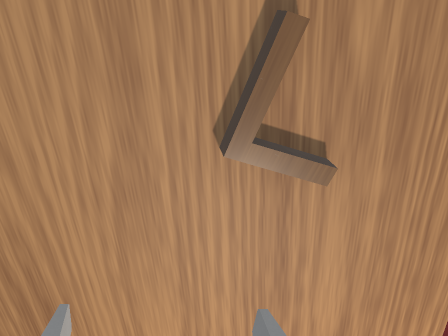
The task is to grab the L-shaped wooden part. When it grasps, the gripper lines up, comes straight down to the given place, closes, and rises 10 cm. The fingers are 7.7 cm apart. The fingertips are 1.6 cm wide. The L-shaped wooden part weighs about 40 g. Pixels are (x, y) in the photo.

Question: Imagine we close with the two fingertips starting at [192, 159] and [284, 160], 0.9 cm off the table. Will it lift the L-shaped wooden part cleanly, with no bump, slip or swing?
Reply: No
